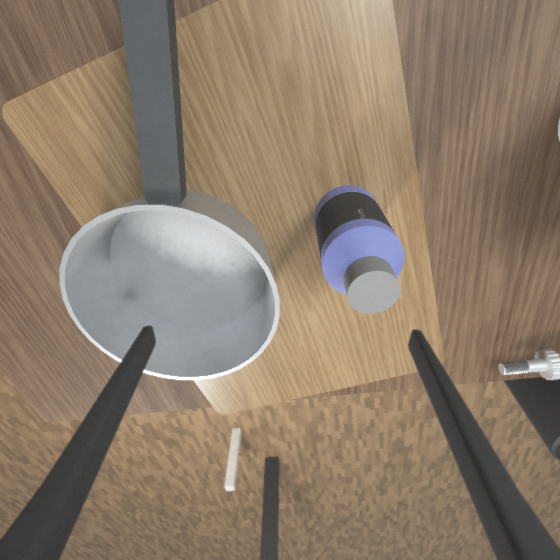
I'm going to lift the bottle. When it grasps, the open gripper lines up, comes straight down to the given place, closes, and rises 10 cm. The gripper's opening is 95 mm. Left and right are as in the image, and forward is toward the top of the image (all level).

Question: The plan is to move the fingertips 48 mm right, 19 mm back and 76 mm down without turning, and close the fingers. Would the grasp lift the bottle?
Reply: Yes.
